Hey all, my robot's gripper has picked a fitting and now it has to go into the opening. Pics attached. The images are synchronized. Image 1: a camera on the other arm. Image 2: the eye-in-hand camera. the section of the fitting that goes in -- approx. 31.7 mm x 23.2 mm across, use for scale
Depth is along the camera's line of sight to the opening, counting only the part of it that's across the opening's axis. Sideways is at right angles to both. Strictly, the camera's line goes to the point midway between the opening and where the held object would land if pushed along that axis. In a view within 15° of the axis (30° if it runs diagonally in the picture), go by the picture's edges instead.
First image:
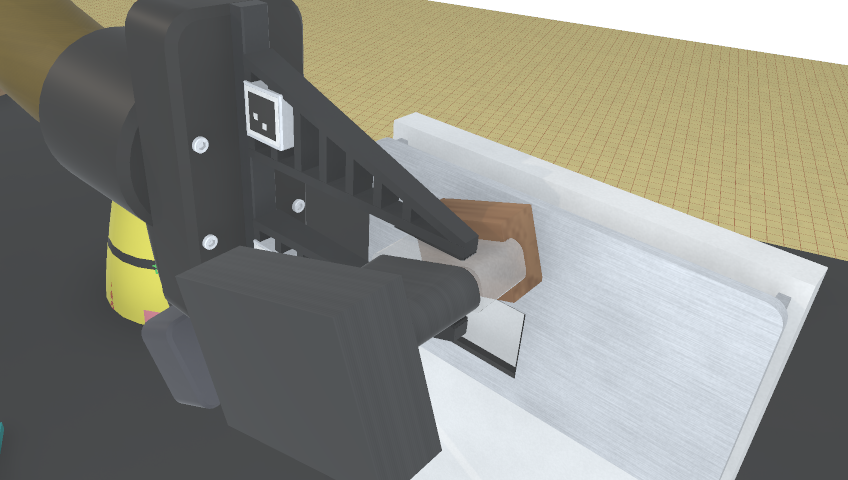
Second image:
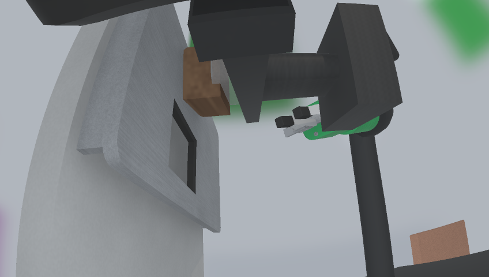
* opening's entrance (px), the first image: [475, 322]
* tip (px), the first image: [493, 236]
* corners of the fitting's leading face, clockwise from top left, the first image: [448, 198], [531, 204], [542, 276], [461, 264]
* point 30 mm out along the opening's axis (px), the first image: [414, 368]
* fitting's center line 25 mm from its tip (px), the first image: [439, 271]
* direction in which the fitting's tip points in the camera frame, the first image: [0.65, -0.38, 0.65]
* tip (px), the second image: [192, 85]
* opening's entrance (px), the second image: [185, 150]
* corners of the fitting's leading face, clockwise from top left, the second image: [183, 50], [199, 75], [199, 115], [182, 99]
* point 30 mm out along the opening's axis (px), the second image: [262, 144]
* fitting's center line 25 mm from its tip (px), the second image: [246, 80]
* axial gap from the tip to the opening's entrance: 0.5 mm
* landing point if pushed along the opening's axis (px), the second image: [191, 85]
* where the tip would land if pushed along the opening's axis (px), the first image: [494, 235]
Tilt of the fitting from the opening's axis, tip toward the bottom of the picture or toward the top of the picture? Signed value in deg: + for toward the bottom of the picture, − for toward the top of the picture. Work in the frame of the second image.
-1
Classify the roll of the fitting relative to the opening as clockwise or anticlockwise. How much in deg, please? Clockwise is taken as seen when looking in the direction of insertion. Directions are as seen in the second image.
18 degrees anticlockwise
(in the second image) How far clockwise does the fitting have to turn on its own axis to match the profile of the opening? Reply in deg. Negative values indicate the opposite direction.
18
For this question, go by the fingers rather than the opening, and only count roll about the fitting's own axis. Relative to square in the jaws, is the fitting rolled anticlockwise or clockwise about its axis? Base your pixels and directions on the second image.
anticlockwise
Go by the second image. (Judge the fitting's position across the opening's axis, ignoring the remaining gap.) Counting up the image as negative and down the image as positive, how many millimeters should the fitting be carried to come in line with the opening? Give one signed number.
+27.2 mm
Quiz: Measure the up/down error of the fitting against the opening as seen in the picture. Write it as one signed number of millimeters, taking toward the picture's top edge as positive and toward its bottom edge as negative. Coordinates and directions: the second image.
+27.2 mm
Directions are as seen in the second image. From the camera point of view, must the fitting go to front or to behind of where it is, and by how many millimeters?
To front, 21.0 mm
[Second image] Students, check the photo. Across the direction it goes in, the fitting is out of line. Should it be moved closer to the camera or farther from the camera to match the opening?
Closer
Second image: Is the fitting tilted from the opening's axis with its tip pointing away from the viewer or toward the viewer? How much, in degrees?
1 degree away
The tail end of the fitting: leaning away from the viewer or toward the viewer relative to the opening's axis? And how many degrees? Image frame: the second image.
1 degree toward
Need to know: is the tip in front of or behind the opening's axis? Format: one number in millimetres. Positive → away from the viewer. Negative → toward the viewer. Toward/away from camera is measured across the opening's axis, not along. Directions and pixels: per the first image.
-28.8
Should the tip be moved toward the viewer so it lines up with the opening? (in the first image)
no
